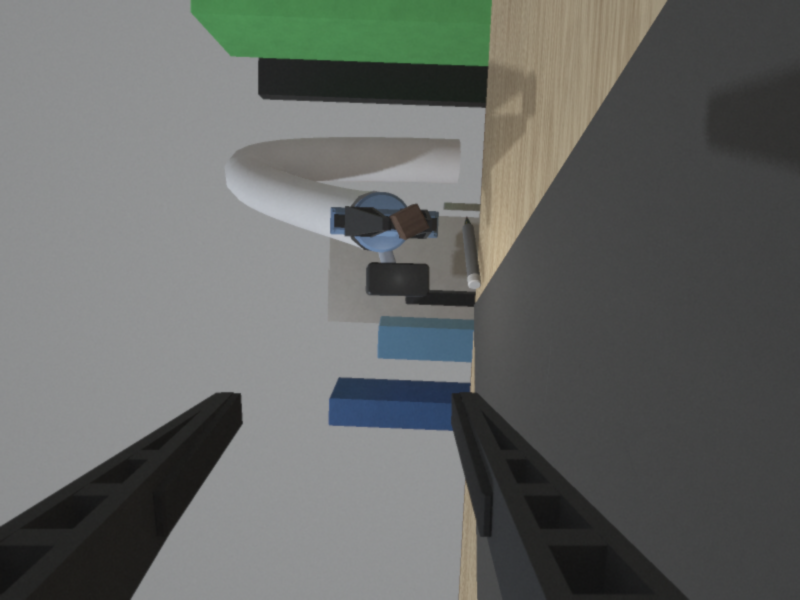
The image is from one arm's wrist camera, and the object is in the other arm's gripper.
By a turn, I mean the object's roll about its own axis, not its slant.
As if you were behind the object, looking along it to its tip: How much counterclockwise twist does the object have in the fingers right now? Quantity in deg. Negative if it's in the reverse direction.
-30
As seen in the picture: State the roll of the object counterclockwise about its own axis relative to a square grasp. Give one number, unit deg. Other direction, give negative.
30
